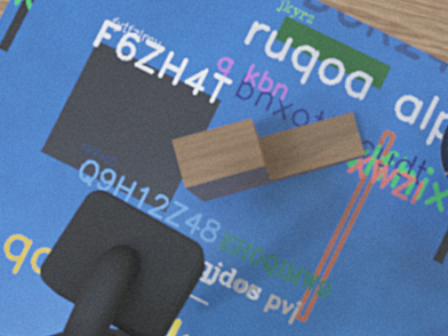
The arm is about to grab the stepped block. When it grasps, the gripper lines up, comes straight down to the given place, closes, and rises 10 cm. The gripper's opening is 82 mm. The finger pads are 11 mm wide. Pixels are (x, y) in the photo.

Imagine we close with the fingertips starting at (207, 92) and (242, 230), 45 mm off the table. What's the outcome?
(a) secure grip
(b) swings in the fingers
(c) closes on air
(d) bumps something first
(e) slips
a
